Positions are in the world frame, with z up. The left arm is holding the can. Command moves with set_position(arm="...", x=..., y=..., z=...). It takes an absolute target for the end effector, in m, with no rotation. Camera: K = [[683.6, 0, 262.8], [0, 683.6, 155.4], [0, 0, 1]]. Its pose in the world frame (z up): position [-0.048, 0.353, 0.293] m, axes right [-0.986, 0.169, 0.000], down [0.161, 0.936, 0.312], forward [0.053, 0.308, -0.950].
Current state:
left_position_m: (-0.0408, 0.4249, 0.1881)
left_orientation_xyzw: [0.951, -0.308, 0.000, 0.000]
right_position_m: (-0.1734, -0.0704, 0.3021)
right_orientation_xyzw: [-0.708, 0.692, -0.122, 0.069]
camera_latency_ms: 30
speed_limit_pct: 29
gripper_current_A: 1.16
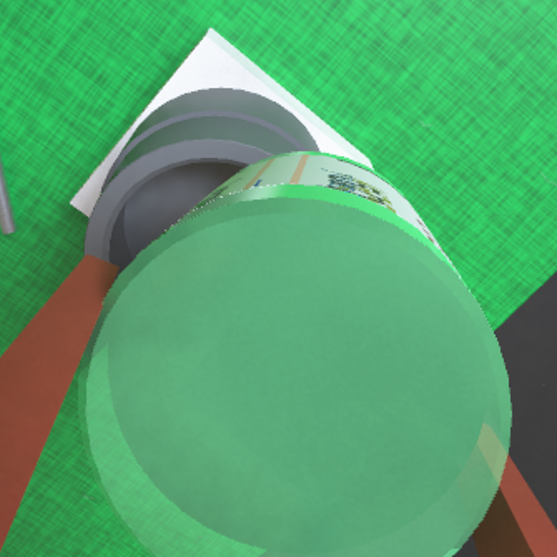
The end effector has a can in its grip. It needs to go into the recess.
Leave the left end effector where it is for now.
set_position(arm="left", x=-0.0408, y=0.4249, z=0.1881)
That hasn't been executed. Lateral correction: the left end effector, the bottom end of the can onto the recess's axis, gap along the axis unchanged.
set_position(arm="left", x=-0.0095, y=0.4384, z=0.1881)
